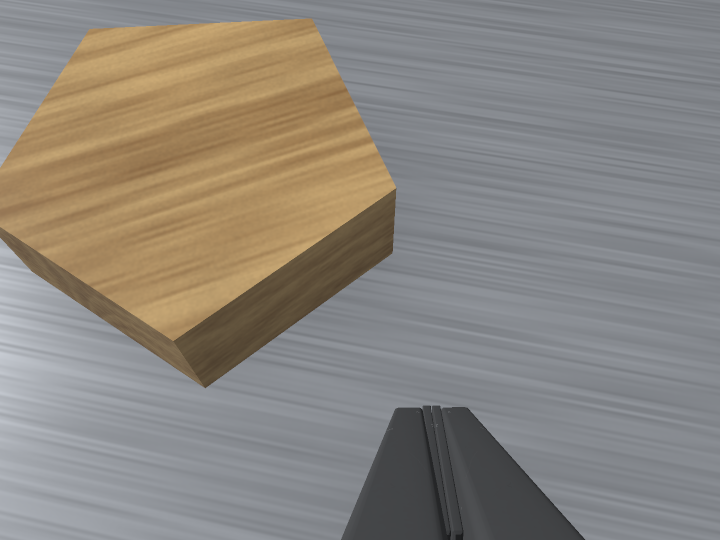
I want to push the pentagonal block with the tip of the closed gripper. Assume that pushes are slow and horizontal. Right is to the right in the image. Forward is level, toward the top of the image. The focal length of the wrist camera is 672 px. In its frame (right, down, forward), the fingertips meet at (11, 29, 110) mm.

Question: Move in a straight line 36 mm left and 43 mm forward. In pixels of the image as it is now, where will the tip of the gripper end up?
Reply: (235, 225)

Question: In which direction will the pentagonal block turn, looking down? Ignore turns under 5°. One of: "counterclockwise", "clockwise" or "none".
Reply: none
